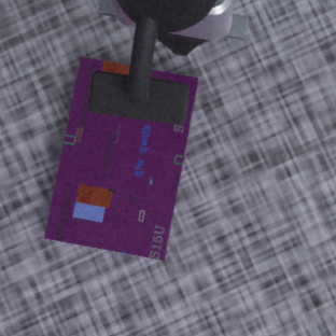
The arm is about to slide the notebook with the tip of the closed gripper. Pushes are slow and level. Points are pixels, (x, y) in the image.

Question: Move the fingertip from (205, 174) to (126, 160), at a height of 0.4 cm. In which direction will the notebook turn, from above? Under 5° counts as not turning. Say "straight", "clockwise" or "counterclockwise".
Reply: straight
